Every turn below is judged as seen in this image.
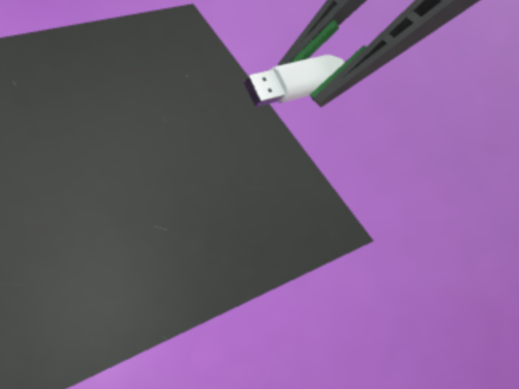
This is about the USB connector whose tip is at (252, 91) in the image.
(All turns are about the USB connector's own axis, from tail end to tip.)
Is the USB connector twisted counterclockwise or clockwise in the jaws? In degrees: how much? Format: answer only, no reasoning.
clockwise, 15 degrees
